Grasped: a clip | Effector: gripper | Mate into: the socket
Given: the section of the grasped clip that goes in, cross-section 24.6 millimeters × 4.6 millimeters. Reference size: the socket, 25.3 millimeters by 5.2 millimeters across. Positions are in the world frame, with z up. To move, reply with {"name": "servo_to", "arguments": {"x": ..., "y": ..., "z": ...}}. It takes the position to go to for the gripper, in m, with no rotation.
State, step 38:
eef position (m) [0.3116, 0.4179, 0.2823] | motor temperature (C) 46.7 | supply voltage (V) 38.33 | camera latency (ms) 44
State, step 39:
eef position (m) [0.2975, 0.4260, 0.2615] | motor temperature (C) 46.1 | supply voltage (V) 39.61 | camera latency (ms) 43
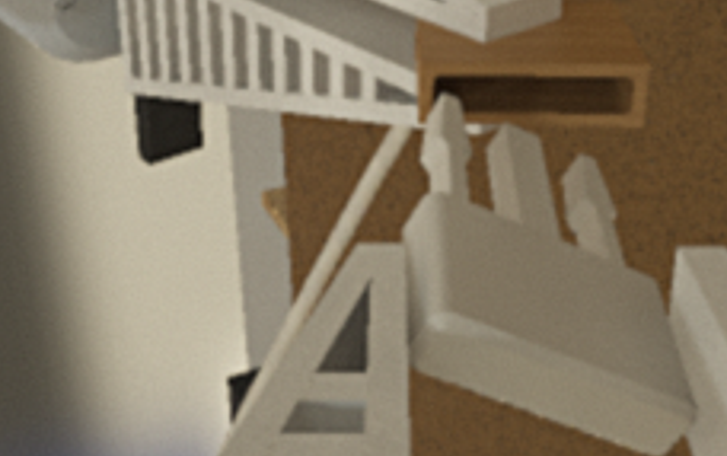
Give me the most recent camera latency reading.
43 ms

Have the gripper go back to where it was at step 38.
{"name": "servo_to", "arguments": {"x": 0.3116, "y": 0.4179, "z": 0.2823}}
